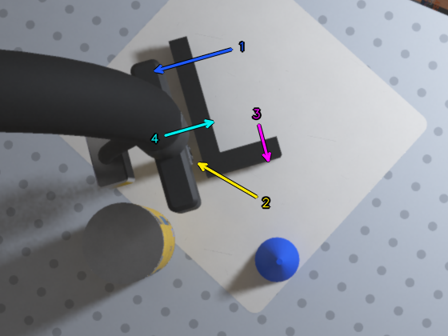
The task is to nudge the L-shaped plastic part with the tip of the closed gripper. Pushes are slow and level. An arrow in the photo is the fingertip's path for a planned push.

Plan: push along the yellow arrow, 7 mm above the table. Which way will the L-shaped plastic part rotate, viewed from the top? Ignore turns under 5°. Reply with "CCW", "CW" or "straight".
CW
